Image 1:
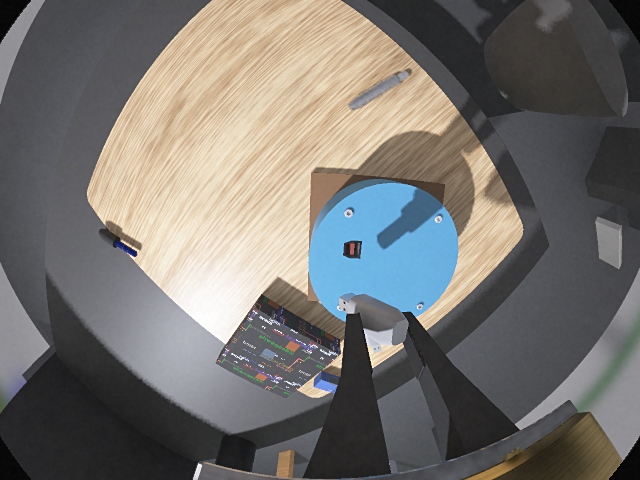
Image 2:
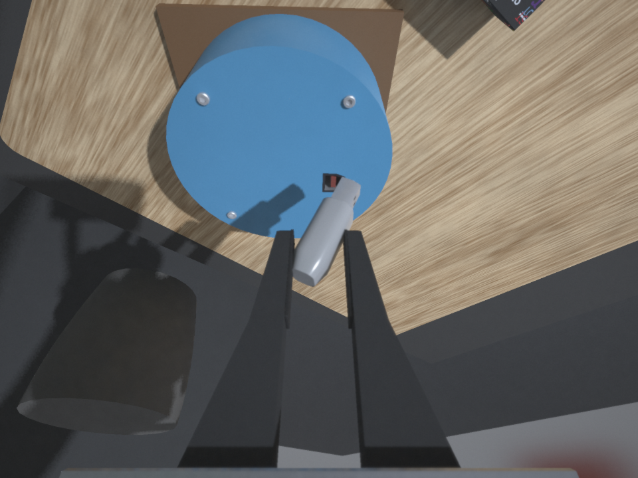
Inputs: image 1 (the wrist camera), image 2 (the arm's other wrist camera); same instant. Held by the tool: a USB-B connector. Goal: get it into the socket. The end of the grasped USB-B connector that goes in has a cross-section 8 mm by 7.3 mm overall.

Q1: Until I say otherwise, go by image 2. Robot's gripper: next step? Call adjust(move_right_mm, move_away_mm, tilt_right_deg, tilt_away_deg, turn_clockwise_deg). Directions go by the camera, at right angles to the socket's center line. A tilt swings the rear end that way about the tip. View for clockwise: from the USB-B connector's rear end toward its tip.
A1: adjust(-7.2, 17.8, 26, -10, 1)
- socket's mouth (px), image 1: [352, 249]
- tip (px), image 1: [345, 301]
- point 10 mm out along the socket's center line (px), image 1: [354, 256]
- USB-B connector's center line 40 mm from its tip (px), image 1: [400, 332]
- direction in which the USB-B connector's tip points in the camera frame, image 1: [-0.42, -0.08, 0.90]
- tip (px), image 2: [351, 186]
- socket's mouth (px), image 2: [333, 183]
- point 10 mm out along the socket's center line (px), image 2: [334, 197]
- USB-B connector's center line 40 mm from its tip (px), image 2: [303, 277]
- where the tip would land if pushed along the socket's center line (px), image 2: [347, 148]
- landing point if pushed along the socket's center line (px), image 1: [341, 278]
